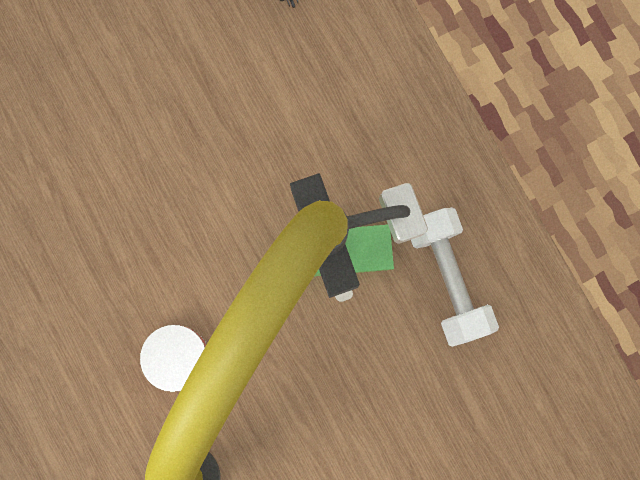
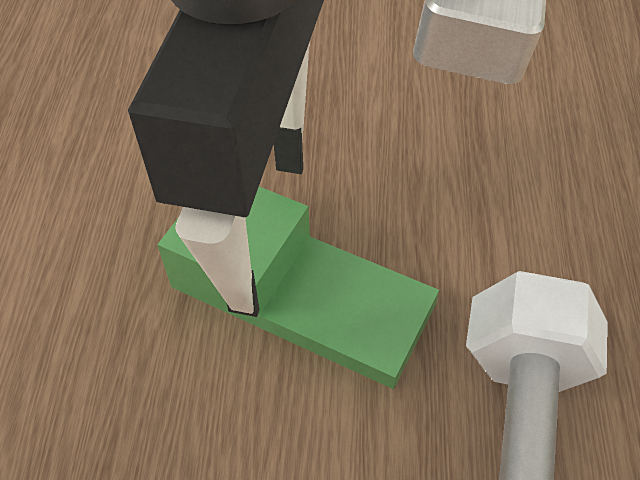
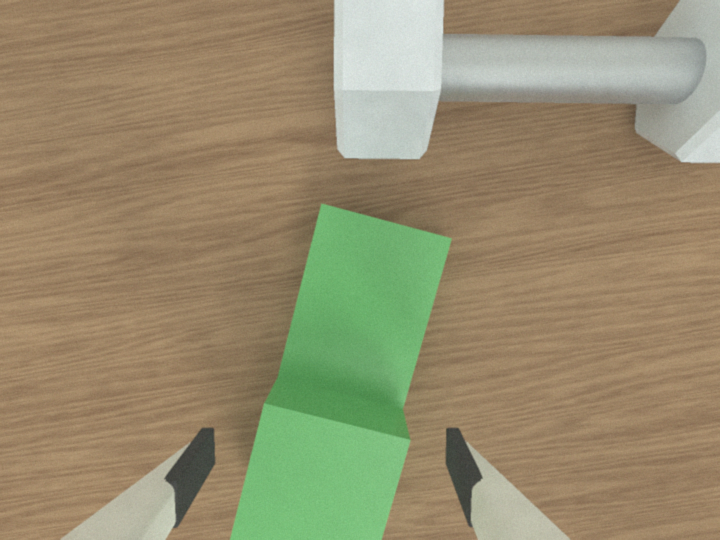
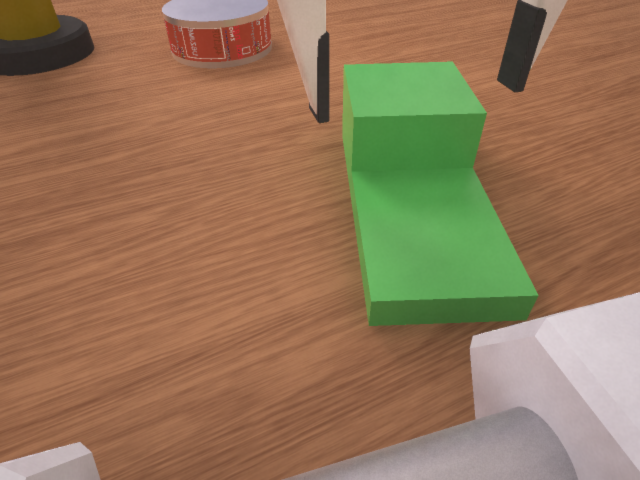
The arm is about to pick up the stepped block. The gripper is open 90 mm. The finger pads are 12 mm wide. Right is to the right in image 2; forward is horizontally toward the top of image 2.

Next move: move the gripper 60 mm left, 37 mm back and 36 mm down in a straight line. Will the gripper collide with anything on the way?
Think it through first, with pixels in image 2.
Path of the gripper's tip: (268, 235) to (162, 329)
Height above the table: 47 mm to 10 mm
After 16 mm, a finger hits the stepped block at (255, 184).
Answer: Yes
